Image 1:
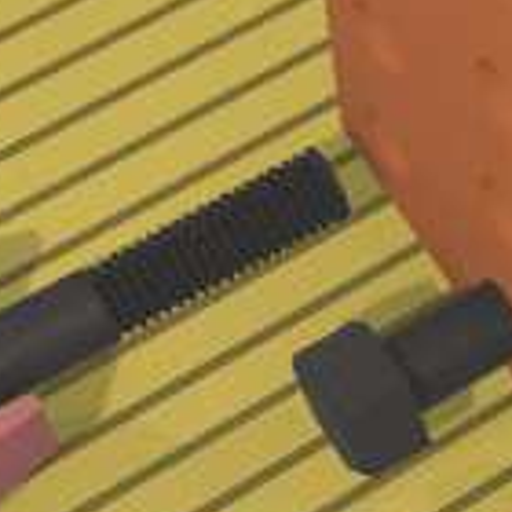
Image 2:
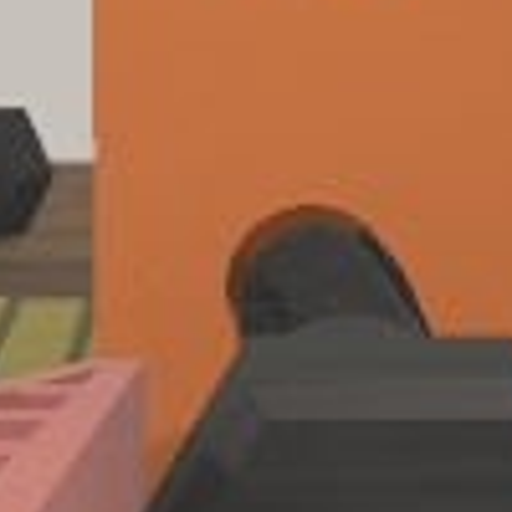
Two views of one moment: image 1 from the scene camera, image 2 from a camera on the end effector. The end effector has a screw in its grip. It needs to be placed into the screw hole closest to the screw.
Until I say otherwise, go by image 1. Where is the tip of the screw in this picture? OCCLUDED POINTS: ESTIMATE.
(330, 181)
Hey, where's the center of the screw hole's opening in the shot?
(389, 147)
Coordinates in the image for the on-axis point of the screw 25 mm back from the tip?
(213, 244)
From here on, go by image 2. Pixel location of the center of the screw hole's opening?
(310, 290)
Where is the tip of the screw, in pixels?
(324, 306)
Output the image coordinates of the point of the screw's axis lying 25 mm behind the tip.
(335, 359)
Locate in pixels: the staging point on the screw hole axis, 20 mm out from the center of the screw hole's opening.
(316, 326)
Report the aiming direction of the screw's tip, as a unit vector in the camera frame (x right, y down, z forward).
[0.00, -0.26, 0.97]
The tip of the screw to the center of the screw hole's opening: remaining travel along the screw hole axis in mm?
13.3 mm
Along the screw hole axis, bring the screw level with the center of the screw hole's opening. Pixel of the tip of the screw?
(319, 284)
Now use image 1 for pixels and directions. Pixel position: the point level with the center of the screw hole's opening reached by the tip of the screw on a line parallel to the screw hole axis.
(391, 149)
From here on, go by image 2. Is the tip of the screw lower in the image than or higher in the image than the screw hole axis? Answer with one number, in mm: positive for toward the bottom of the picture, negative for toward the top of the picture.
-0.6
